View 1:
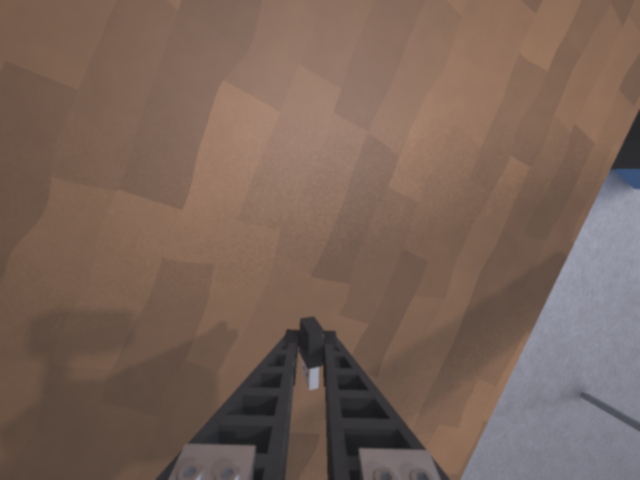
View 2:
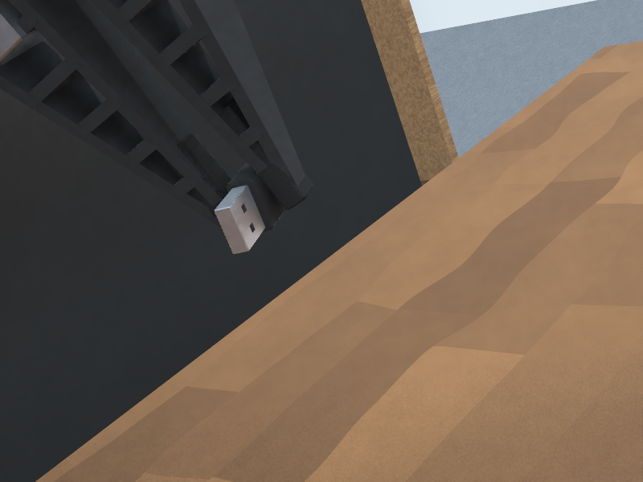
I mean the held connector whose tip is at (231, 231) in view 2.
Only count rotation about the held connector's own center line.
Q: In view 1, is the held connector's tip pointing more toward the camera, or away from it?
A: away
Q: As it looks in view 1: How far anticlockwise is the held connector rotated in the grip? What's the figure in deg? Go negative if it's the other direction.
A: 20
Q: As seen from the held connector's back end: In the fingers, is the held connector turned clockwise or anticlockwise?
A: anticlockwise
